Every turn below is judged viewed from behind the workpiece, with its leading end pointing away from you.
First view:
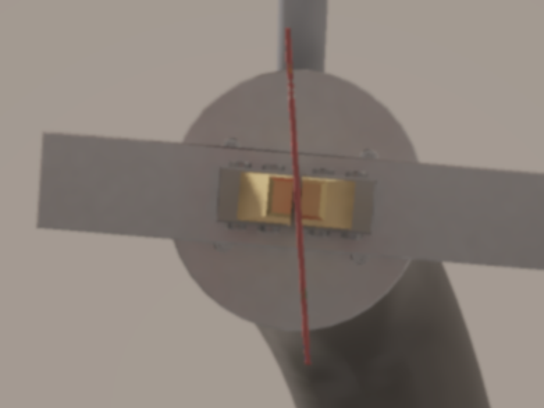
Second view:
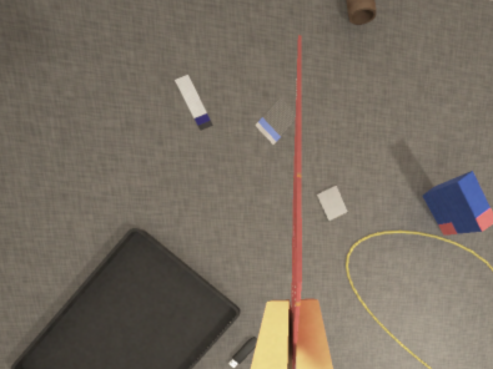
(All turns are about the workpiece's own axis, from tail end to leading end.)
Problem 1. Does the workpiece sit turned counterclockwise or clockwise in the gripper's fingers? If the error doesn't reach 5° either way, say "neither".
clockwise
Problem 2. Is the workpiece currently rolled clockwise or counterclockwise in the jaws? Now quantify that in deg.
clockwise, 8°
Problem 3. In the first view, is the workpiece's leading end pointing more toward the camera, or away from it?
toward
